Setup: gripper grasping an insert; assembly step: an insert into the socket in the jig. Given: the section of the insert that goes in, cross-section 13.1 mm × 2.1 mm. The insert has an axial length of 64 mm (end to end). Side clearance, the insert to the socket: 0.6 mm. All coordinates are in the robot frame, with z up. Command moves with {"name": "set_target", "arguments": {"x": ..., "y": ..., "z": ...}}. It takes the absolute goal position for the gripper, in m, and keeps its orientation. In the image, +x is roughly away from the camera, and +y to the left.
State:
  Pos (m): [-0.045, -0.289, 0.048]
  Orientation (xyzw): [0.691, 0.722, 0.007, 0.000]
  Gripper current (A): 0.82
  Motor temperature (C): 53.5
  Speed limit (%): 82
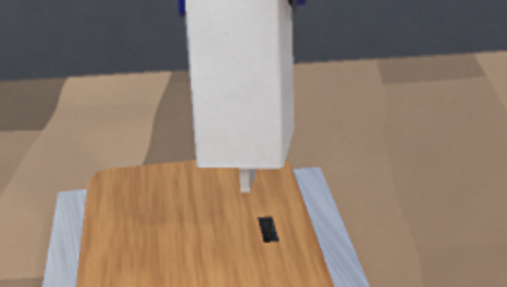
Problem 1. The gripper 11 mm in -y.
{"name": "set_target", "arguments": {"x": -0.045, "y": -0.300, "z": 0.048}}
